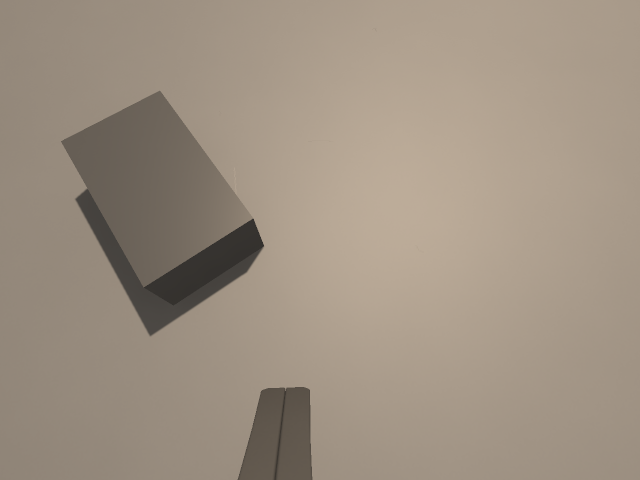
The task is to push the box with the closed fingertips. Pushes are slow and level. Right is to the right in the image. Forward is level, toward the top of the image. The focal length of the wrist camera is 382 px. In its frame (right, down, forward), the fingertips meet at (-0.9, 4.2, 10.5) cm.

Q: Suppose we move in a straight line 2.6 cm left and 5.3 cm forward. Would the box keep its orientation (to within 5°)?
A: No.
